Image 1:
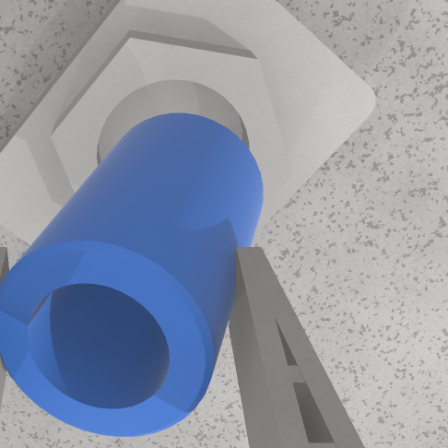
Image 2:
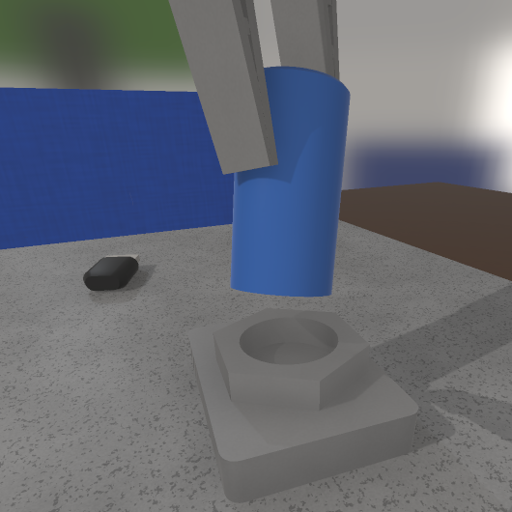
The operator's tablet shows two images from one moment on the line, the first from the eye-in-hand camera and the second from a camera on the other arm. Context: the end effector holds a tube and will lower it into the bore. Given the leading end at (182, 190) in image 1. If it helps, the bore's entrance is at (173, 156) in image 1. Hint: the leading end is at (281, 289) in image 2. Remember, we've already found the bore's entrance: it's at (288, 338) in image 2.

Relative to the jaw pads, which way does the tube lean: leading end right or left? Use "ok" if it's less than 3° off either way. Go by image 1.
right

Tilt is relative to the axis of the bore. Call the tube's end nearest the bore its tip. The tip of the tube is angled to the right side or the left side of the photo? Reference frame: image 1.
It is angled to the right side.

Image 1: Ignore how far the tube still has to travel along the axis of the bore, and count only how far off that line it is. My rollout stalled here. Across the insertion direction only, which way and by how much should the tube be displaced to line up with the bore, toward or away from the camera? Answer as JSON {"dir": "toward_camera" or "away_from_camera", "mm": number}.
{"dir": "toward_camera", "mm": 2}

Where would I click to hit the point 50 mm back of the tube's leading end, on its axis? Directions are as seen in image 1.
(111, 321)

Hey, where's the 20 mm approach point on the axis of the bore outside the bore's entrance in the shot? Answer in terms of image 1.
(179, 185)

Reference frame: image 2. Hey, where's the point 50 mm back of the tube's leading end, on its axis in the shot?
(292, 117)

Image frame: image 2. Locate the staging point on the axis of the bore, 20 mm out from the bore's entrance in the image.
(287, 282)

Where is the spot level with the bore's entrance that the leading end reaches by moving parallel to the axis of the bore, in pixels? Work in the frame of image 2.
(282, 338)

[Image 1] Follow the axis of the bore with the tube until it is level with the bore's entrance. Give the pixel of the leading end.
(176, 164)
